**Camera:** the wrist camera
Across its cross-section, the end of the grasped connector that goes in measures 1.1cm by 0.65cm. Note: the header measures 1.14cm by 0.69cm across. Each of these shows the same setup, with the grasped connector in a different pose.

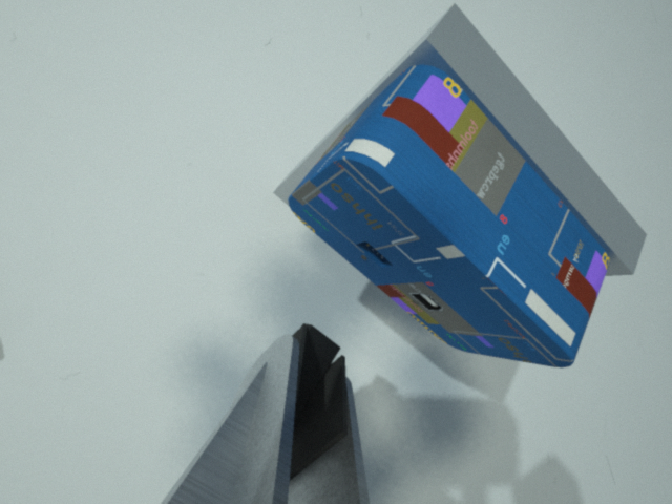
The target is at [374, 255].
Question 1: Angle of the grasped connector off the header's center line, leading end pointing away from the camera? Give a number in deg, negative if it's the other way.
0
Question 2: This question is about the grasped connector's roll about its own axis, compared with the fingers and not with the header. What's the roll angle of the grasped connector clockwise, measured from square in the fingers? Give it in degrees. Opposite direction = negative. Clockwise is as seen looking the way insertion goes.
0
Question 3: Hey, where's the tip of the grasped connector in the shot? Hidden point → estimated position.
[322, 335]

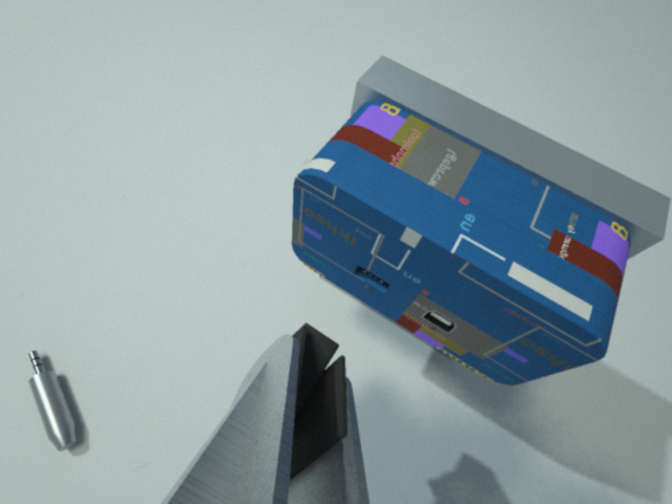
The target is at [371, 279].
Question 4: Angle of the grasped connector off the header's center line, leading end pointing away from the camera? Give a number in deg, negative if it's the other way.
-7
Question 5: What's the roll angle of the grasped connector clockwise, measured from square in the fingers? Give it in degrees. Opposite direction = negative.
-24
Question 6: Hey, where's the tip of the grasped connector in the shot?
[322, 335]

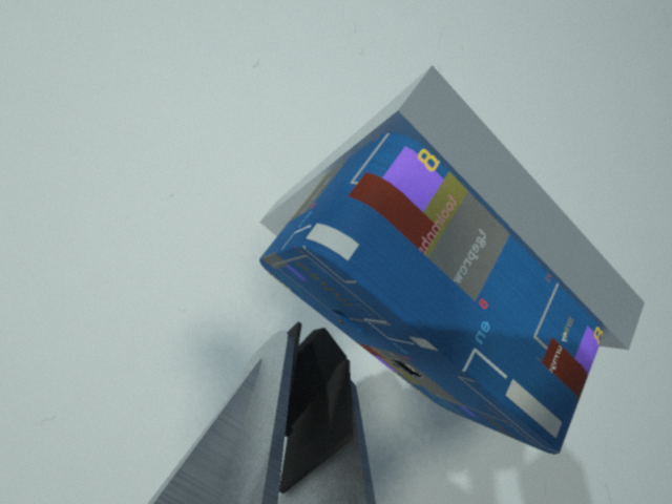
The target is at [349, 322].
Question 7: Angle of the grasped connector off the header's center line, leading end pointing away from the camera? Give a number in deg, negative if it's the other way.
+20
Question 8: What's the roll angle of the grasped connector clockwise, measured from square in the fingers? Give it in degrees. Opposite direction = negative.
+2
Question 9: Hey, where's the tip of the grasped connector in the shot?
[330, 343]

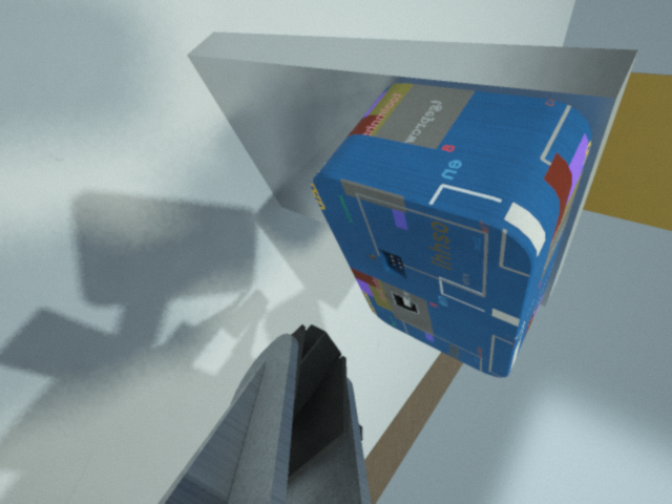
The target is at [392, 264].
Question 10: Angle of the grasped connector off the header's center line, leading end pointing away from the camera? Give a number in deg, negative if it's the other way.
+6
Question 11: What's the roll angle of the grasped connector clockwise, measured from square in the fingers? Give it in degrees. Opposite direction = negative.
+25
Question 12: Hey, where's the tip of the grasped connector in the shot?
[327, 339]

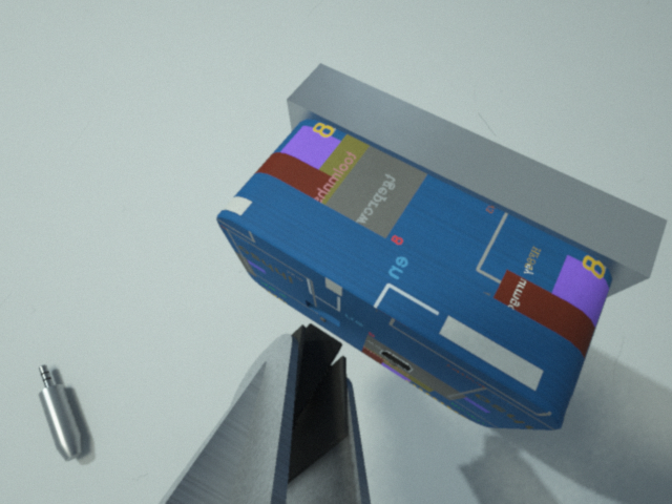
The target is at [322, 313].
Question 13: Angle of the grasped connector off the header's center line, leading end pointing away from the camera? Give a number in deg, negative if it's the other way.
+19
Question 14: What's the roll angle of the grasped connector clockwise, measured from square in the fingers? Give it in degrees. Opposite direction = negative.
-25
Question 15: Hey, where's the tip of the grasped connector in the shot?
[324, 337]
